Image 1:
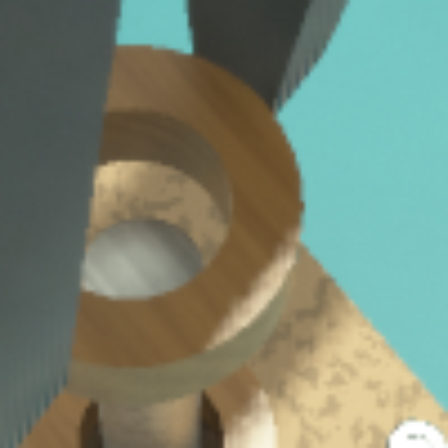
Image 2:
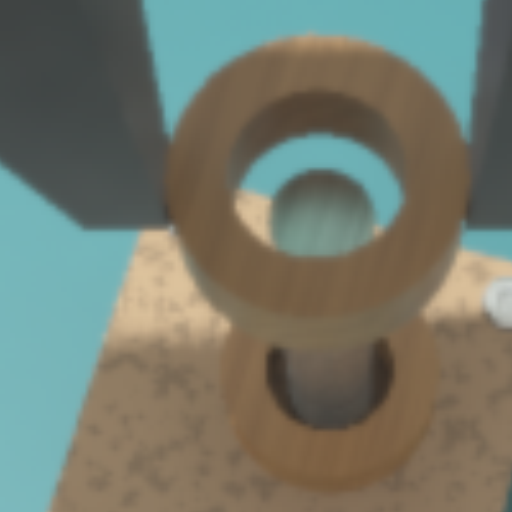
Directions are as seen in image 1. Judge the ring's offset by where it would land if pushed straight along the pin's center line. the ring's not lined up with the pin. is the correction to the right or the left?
to the right

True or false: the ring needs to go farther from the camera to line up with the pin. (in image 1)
False

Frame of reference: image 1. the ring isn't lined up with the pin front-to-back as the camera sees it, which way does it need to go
forward, toward the camera

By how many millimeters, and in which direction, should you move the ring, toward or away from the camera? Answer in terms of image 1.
0.7 mm toward the camera
